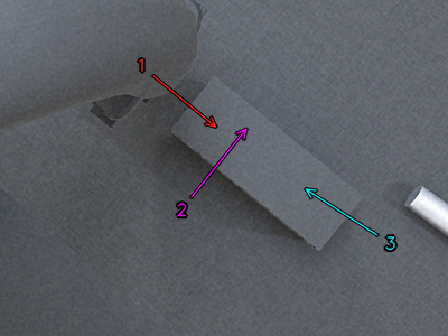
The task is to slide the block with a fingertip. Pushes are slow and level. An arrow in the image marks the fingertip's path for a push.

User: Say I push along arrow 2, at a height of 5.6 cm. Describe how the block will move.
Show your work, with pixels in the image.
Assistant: The push goes from (191, 197) to (246, 129).
In the image, it goes mostly up.
The center of mass is at (262, 162).
The push's line passes left of the center of mass.
Pushing up, left of the center of mass, turns it clockwise.
Answer: It slides, and turns clockwise by about 30° (seen from above).
